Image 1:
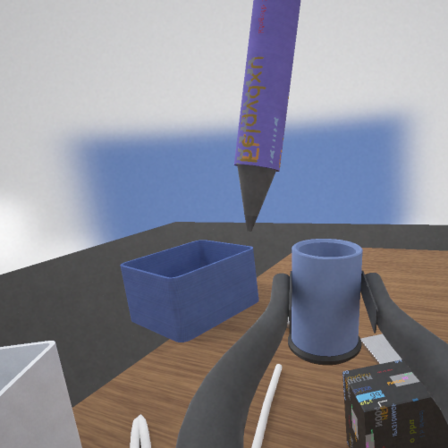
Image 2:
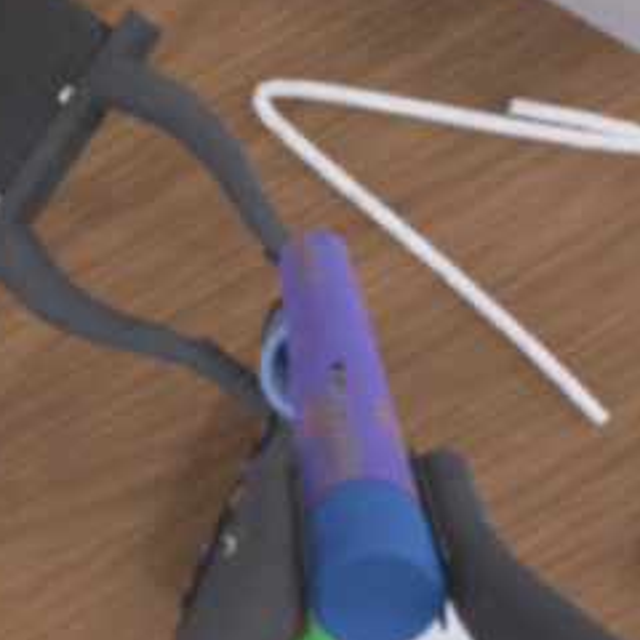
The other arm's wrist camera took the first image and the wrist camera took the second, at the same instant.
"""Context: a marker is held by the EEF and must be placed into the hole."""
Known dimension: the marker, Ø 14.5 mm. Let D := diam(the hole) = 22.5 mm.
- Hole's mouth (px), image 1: (327,247)
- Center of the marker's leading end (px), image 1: (249,231)
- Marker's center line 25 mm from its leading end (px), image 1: (258,153)
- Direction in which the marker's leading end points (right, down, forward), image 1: [-0.13, 0.99, 0.05]
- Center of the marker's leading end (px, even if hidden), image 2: (309,234)
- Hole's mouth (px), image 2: (314,371)
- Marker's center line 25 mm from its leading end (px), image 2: (315,269)
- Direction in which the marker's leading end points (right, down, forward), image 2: [0.01, -0.35, 0.94]
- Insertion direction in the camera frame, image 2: [0.07, -0.16, 0.98]
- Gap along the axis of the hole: 1.16 cm
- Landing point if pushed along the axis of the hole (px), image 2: (309,229)
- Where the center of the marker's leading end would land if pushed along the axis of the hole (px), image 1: (250,265)
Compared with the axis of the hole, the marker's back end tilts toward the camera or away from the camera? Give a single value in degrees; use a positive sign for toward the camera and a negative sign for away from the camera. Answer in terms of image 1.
-9.5
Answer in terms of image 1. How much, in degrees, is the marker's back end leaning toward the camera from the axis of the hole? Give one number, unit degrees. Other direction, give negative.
-9.5
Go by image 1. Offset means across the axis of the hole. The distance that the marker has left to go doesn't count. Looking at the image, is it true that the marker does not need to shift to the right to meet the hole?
No
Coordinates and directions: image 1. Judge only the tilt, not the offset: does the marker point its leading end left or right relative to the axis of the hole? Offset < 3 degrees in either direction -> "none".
Left
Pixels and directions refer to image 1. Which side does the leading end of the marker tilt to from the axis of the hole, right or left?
Left
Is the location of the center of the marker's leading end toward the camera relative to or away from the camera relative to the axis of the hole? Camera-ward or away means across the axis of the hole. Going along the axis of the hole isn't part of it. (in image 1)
Toward
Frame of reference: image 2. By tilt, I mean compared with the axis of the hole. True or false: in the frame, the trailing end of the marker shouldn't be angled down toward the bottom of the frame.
True
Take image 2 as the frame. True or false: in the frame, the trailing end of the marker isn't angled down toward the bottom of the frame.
False
